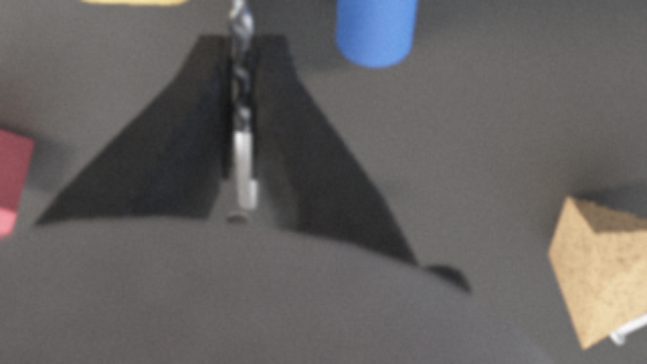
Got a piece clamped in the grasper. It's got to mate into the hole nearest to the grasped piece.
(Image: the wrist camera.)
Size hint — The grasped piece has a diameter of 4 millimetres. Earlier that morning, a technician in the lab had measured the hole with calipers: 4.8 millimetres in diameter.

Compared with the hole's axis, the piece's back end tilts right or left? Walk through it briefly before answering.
Leading end at (248, 202)
50 mm back along its center line: (239, 26)
If it were straight, that would be at (271, 27)
The difference has a component of 32.2 px left
At about 6.23 px/mm, that's 32.2 / 6.23 = 5.2 mm
Its back end leans asin(5.2 / 50) = 6° that way, so its leading end points right
Answer: Left
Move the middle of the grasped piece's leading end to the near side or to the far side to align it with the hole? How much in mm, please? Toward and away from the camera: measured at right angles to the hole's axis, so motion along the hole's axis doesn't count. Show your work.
Leading end at (248, 202), hole at (238, 221)
Gap along the axis ≈ 10.3 mm
Pushed straight in, it lands at (245, 228)
Its miss has a component of 6.2 px to the near side
Scale that way ≈ 3.8 px/mm
Offset = 6.2 / 3.8 = 1.6 mm
Answer: Far side, 1.6 mm
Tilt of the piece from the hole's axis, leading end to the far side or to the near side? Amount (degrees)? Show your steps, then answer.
Leading end at (248, 202)
50 mm back along its center line: (239, 26)
If it were straight, that would be at (271, 27)
The difference has a component of 2.1 px to the near side
At about 4.22 px/mm, that's 2.1 / 4.22 = 0.5 mm
Its back end leans asin(0.5 / 50) = 1° that way, so its leading end points to the far side
Answer: Far side, 1°
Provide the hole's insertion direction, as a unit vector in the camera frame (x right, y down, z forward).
[-0.10, 0.74, 0.66]
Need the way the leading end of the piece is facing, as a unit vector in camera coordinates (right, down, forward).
[0.00, 0.75, 0.67]
